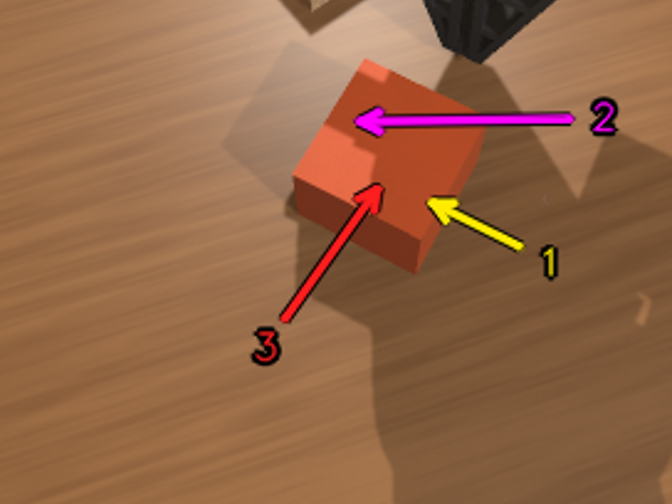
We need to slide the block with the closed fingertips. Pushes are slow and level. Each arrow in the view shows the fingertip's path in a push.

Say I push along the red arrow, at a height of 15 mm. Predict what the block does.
It slides along with almost no turn.
